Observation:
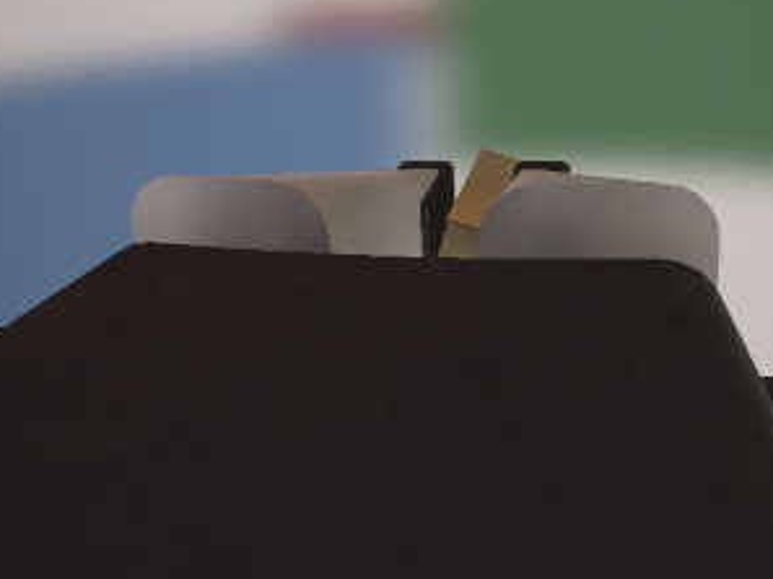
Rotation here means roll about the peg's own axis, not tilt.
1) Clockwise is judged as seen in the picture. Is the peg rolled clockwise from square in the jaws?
Yes

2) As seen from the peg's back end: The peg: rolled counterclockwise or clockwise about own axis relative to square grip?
Clockwise

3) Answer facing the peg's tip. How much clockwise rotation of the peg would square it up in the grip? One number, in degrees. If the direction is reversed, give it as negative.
18

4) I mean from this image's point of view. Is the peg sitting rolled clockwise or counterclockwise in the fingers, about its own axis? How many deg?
Clockwise, 18°
